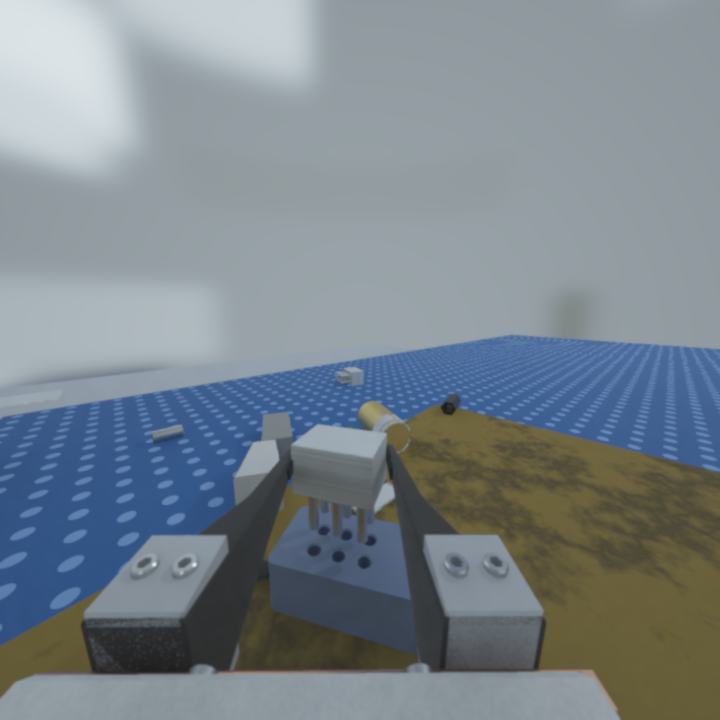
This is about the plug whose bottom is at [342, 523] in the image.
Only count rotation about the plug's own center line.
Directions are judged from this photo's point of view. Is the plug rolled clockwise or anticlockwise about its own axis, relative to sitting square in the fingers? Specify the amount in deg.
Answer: clockwise, 19 deg

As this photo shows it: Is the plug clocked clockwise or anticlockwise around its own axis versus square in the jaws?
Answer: clockwise
